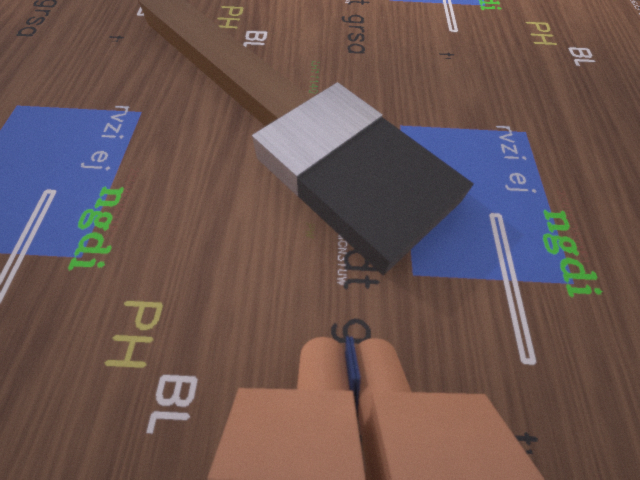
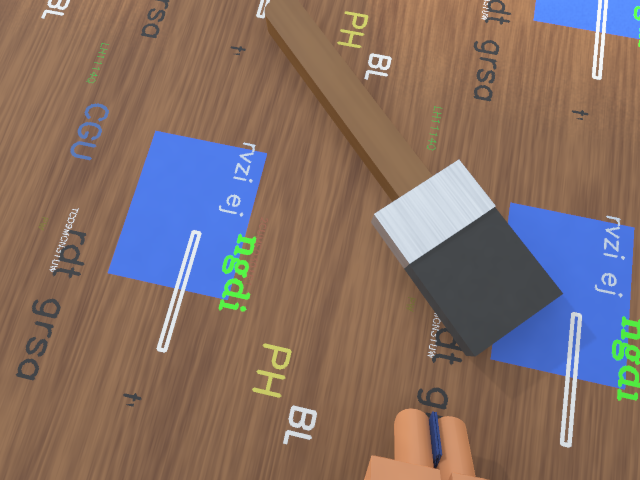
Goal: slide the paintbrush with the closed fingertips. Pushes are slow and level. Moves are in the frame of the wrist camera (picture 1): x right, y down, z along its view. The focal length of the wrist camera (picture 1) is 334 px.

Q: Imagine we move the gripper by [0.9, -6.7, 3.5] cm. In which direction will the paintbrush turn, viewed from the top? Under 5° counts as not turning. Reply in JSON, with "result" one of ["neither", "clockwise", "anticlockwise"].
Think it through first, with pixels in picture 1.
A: The push goes from [347, 360] to [362, 157].
In picture 1, it goes mostly up.
The center of mass is at [292, 115].
The push's line passes right of the center of mass.
Pushing up, right of the center of mass, turns it counterclockwise.
Answer: {"result": "anticlockwise"}
